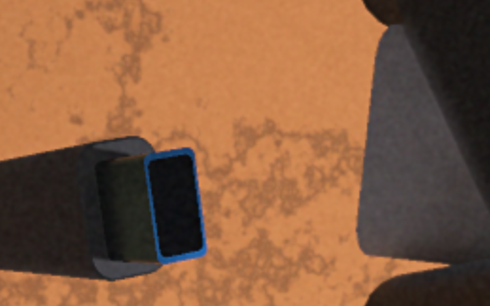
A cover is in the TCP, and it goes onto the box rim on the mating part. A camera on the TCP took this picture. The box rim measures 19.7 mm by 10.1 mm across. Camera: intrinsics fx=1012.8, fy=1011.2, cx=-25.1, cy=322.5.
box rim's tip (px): x=176, y=205
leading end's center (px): x=392, y=143
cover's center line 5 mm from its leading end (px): x=438, y=144
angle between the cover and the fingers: 46°
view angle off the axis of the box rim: 29°
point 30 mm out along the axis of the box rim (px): x=277, y=200
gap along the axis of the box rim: 66 mm
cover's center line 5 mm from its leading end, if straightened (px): x=425, y=139
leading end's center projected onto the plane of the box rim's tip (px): x=121, y=175
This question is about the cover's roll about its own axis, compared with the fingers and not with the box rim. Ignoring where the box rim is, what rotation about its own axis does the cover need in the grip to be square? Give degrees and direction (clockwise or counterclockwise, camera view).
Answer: 8° clockwise
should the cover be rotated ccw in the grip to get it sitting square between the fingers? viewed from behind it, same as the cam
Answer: no
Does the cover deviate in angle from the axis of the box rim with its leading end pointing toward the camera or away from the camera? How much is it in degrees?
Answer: toward, 28°
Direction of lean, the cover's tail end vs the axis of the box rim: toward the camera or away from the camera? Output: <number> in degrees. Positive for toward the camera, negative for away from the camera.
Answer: -28
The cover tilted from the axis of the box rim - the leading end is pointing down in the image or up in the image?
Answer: up
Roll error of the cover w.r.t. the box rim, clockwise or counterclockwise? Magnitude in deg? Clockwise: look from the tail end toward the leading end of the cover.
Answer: clockwise, 9°
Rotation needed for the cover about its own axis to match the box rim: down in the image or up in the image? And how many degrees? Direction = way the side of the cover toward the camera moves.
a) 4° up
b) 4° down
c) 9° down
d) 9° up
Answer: c
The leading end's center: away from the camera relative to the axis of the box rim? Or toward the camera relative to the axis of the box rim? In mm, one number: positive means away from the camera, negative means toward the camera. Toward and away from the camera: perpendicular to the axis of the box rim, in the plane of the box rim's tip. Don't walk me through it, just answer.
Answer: -10
